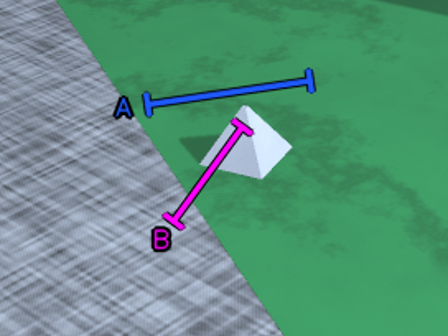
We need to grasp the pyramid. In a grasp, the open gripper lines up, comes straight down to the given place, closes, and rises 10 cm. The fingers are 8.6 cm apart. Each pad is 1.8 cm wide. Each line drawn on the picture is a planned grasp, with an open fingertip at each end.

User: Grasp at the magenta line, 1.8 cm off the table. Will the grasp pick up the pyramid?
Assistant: No.
